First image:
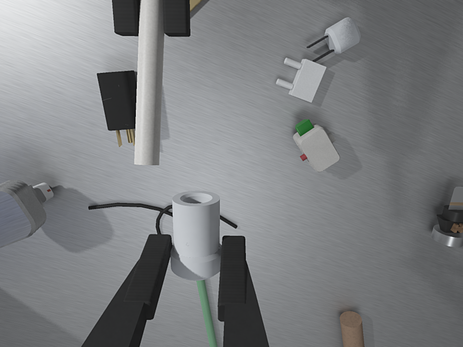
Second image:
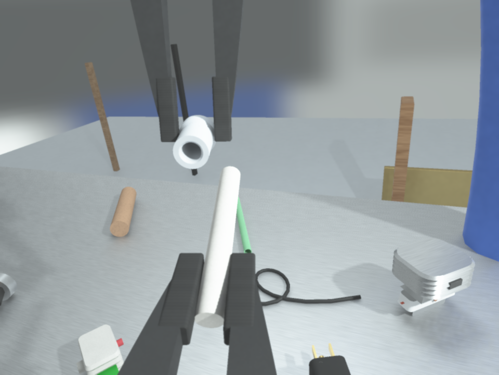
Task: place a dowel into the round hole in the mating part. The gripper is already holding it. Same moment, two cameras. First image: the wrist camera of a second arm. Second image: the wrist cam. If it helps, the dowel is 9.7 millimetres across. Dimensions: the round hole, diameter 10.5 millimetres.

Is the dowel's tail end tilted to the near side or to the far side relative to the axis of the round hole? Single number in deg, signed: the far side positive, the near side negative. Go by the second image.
12
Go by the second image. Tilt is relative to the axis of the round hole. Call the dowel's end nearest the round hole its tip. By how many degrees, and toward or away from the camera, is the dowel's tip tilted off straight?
12 degrees, toward the camera.
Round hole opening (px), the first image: [196, 197]
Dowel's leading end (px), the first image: [146, 164]
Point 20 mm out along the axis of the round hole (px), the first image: [195, 147]
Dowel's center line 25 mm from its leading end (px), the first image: [149, 101]
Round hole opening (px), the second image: [191, 152]
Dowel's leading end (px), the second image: [230, 174]
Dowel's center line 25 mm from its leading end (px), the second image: [225, 210]
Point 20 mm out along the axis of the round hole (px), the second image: [183, 169]
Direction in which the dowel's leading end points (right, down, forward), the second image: [0.05, -0.65, 0.76]
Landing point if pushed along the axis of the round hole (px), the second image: [231, 164]
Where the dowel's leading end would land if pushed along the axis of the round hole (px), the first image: [148, 191]
